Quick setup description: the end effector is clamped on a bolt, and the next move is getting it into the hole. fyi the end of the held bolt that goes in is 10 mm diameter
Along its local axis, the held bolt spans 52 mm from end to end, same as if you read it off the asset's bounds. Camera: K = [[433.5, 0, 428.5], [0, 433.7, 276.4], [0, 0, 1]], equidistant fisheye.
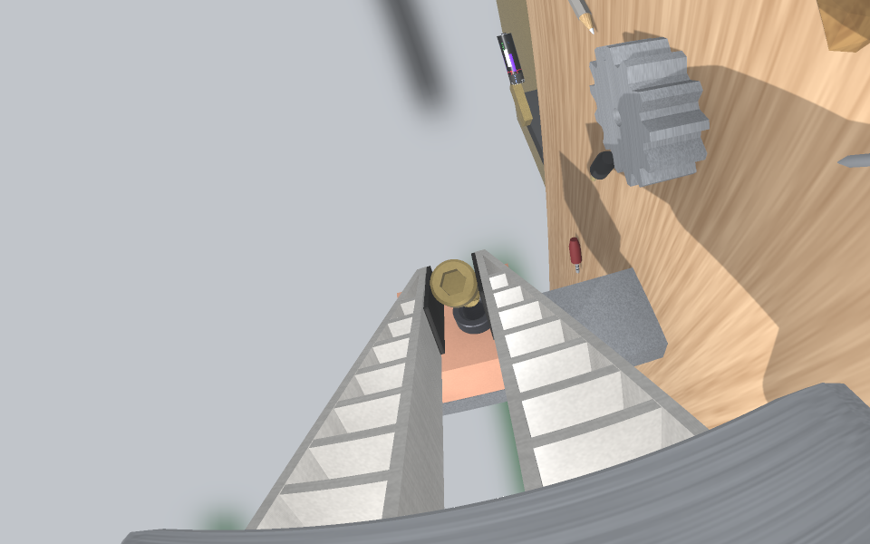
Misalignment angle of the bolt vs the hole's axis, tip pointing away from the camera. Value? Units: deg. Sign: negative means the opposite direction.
31

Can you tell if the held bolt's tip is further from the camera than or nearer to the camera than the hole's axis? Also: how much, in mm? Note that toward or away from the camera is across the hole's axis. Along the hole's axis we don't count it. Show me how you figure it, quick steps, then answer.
Tip at (469, 296), hole at (473, 307)
Gap along the axis ≈ 8.4 mm
Pushed straight in, it lands at (473, 306)
Its miss has a component of 1.3 px further from the camera
Scale that way ≈ 1.78 px/mm
Offset = 1.3 / 1.78 = 0.7 mm
Final answer: further, 0.7 mm

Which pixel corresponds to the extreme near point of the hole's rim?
(477, 317)

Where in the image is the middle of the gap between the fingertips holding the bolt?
(457, 279)

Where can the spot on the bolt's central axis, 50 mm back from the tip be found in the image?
(453, 283)

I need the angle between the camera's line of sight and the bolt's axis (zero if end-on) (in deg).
8°

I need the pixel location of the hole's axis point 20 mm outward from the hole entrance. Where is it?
(463, 281)

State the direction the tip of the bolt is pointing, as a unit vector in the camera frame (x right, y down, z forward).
[0.19, 0.13, 0.97]

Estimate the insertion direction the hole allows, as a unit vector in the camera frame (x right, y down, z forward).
[0.29, 0.60, 0.74]

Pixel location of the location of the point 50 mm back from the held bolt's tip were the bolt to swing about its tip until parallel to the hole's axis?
(437, 216)

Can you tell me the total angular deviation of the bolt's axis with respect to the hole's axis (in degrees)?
31°
